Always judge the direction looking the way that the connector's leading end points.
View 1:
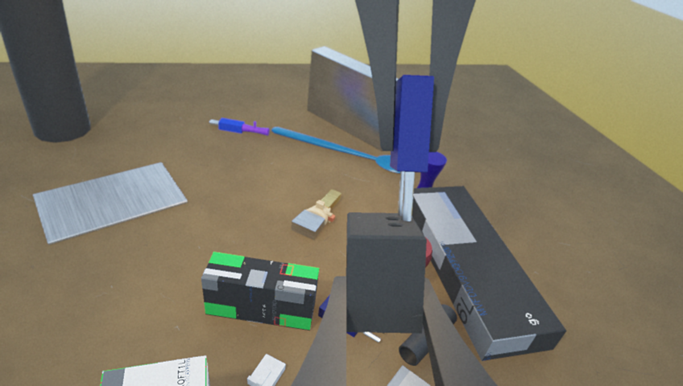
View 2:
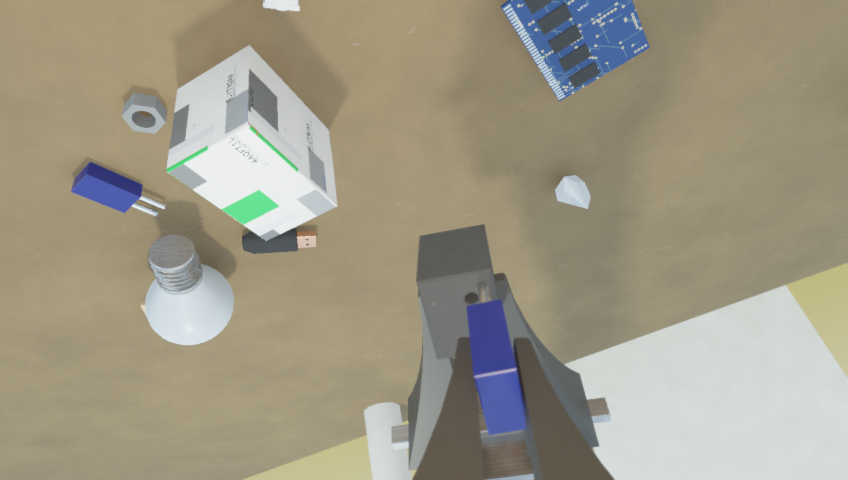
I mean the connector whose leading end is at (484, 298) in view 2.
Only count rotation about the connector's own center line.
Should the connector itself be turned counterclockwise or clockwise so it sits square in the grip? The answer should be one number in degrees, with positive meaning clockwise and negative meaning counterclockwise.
13
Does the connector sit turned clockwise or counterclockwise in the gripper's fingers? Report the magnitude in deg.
13 degrees counterclockwise
